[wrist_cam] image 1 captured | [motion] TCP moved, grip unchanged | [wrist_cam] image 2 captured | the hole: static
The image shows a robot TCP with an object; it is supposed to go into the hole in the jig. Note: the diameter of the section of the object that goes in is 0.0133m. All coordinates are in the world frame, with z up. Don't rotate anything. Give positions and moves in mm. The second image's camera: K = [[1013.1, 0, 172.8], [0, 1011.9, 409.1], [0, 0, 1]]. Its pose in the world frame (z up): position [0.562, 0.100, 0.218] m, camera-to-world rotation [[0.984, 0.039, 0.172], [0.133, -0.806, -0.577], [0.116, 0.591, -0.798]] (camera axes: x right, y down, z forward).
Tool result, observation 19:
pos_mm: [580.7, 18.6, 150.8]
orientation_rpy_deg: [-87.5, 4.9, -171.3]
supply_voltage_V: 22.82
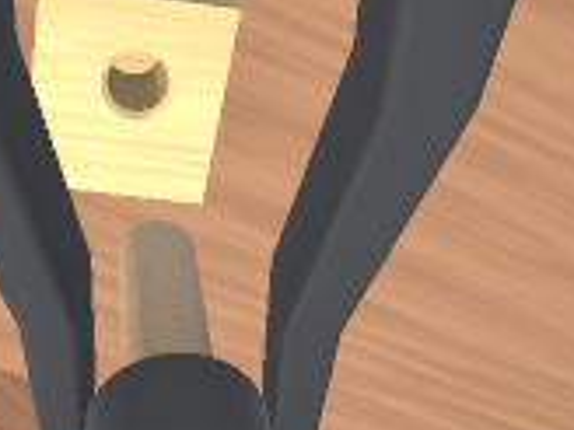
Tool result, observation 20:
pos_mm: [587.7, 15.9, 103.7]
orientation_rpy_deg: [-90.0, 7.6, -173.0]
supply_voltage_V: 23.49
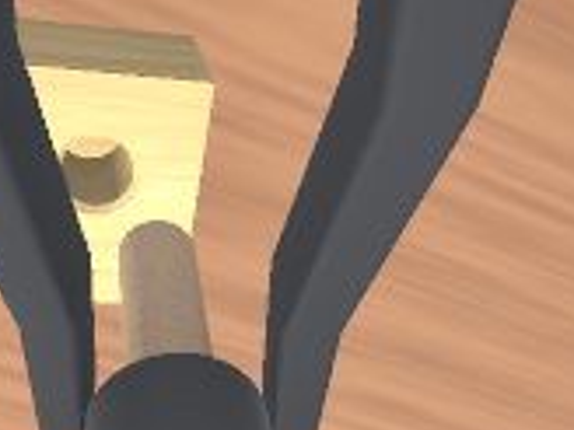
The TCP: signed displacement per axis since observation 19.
[7.0, -2.7, -47.1]

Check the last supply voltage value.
23.49 V

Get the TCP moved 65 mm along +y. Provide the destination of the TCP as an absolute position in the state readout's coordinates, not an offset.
[587.7, 80.9, 103.7]
